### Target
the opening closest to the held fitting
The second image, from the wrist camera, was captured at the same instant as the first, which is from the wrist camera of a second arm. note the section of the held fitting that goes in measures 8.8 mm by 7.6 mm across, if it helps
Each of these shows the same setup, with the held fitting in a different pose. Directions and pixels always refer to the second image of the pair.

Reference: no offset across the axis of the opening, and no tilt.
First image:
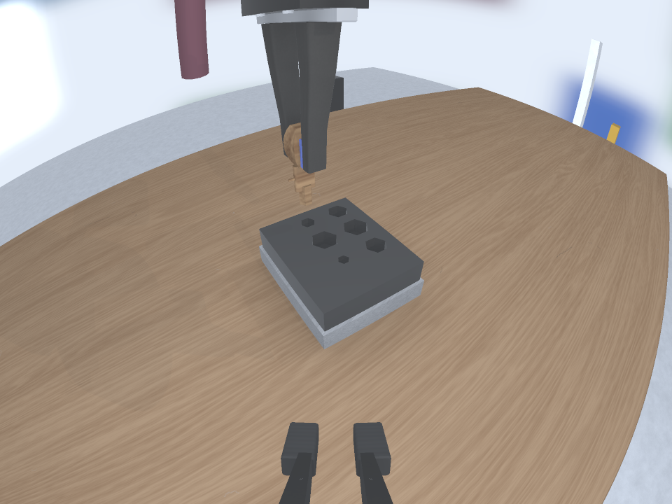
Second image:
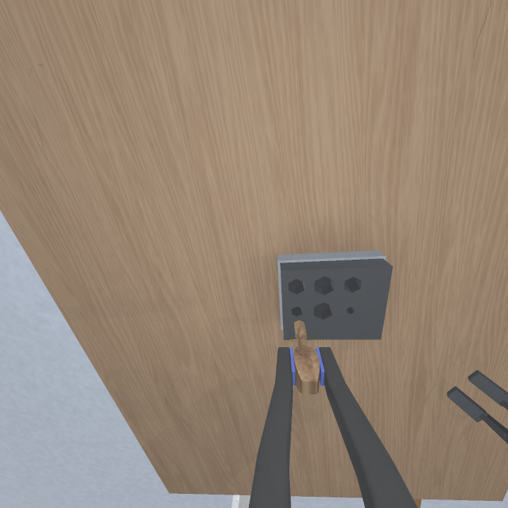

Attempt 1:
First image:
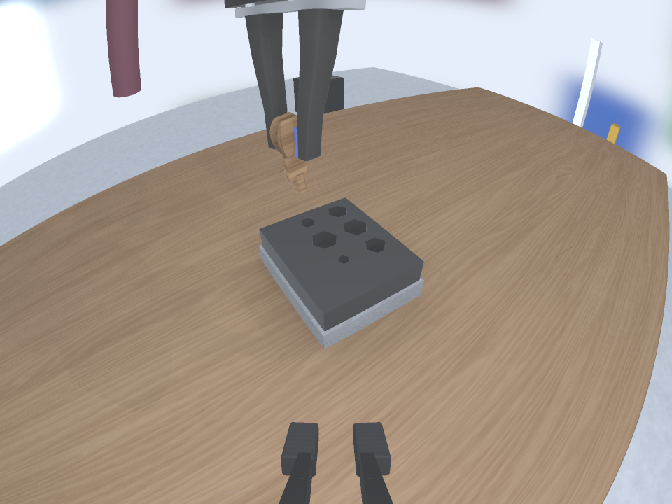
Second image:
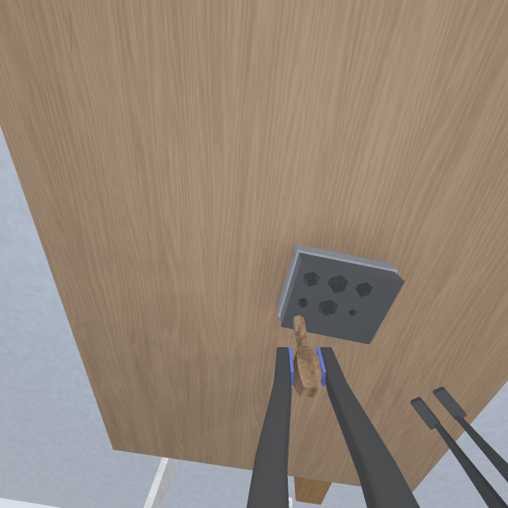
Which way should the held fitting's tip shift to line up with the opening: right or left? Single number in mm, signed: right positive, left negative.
5.9
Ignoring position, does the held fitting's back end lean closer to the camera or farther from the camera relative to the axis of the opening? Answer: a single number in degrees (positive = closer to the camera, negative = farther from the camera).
-8
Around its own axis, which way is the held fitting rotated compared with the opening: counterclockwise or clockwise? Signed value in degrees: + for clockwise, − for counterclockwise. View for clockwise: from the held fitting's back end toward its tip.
-4
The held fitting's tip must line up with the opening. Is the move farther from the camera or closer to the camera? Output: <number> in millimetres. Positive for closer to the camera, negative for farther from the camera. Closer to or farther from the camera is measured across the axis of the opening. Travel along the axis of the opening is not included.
-2.5

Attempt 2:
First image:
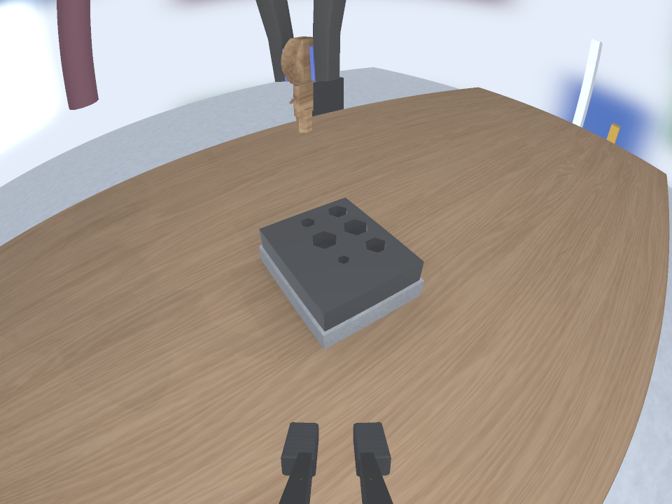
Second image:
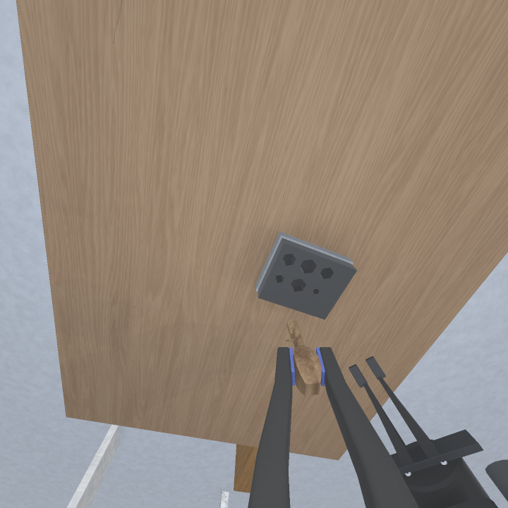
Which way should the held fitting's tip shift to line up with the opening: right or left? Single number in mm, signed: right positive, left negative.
-2.5
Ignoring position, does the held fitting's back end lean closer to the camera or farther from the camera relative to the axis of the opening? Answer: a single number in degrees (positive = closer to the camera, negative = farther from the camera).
-2
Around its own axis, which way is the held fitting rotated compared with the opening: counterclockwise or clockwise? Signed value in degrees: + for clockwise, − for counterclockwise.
-24
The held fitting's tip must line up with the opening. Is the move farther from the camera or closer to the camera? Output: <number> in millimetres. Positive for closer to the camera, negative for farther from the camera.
1.3
